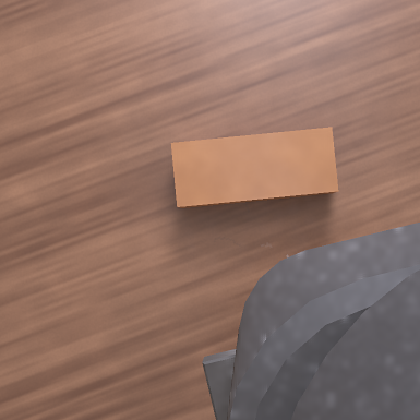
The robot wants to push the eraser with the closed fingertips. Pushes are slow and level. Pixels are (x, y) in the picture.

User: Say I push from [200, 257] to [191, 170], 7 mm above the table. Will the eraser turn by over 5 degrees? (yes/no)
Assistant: yes
